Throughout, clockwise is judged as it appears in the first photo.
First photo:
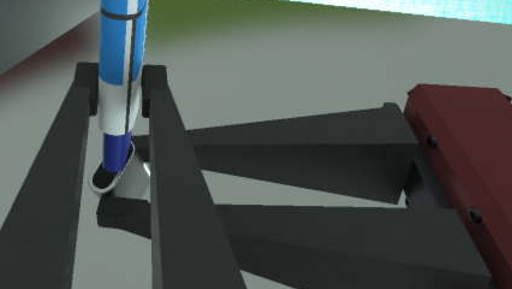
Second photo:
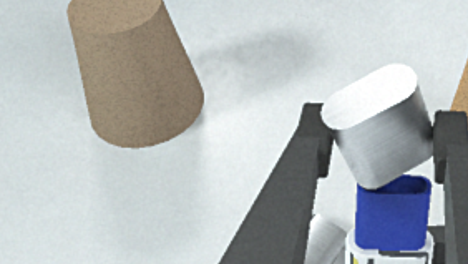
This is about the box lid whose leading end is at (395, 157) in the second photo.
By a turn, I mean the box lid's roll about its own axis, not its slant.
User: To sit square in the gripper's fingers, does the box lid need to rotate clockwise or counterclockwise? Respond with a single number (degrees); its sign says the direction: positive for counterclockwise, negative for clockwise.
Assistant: 27
